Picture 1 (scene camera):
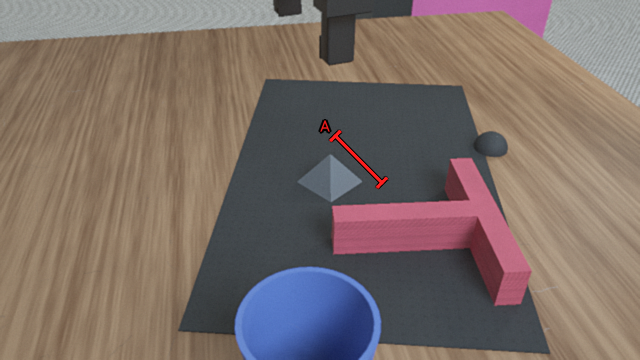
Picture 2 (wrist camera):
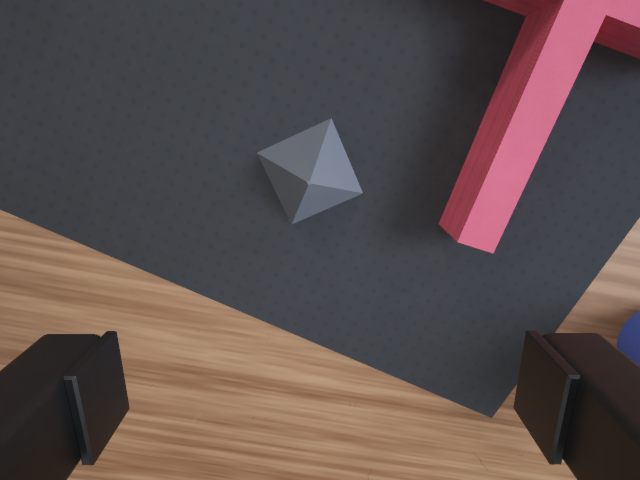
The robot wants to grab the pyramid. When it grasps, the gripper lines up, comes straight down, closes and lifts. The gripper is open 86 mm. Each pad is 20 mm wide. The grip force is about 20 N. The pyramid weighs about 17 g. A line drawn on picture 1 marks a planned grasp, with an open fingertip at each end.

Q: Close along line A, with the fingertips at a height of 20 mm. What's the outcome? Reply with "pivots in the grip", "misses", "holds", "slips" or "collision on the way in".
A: misses
